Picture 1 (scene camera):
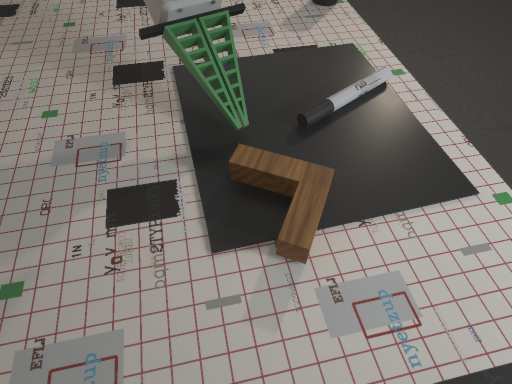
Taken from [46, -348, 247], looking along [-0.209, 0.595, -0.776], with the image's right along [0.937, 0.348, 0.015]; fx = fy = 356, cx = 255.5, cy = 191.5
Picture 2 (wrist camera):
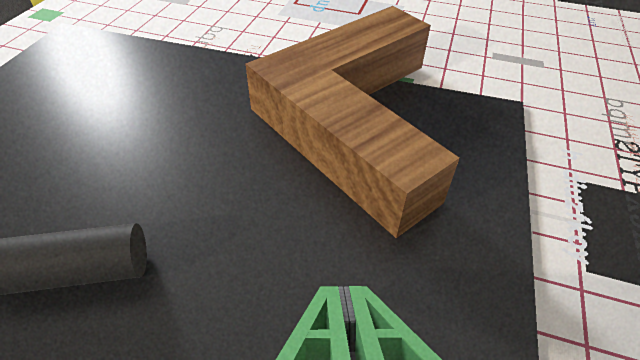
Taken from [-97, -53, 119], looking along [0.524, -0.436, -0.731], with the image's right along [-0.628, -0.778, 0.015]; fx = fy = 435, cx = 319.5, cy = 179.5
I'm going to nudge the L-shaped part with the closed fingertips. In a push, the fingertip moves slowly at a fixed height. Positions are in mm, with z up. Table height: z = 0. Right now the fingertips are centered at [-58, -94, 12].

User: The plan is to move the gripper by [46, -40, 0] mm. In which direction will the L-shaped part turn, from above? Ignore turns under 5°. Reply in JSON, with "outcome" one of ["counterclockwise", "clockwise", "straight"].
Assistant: {"outcome": "counterclockwise"}

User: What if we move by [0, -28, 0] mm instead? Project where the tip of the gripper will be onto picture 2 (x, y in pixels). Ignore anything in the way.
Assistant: [415, 246]

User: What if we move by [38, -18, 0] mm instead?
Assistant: [307, 186]

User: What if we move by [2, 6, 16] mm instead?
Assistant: [321, 273]
